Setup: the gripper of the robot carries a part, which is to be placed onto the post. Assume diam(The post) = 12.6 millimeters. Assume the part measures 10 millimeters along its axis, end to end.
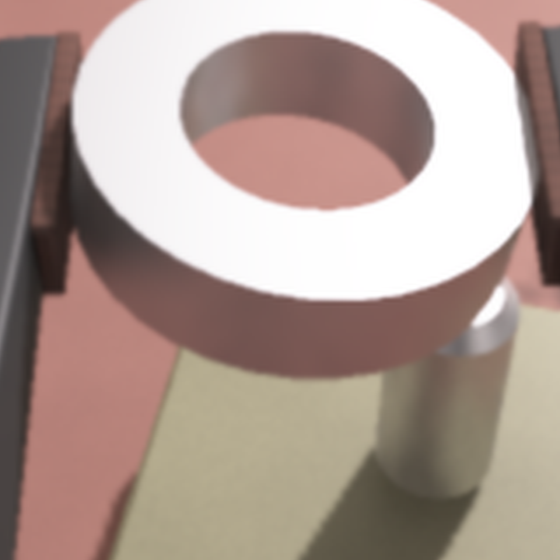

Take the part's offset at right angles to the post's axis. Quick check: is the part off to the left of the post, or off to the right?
It's off to the left.
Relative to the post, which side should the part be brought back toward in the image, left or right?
Right
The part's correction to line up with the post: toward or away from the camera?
Away
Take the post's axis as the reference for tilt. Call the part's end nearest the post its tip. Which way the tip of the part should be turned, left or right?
It should be turned to the right.
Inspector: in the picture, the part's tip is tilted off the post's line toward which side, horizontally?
Left
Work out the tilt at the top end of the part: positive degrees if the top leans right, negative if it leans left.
+6°
